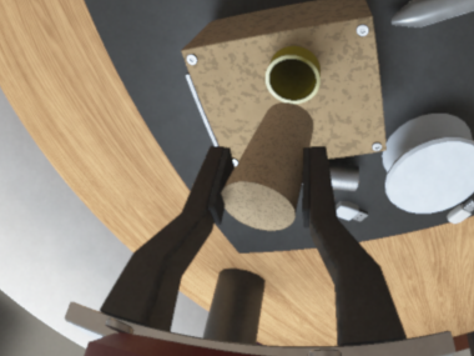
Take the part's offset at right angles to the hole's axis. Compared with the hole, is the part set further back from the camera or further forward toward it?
Further back

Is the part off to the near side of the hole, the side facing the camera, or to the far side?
far

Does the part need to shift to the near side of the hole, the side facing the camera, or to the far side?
near

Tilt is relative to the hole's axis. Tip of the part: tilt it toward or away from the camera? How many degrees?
Away, 2°

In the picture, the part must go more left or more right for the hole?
More left

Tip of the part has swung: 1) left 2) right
2

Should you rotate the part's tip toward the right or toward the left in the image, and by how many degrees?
Toward the left, 6°

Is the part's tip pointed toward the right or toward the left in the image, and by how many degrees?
Toward the right, 6°
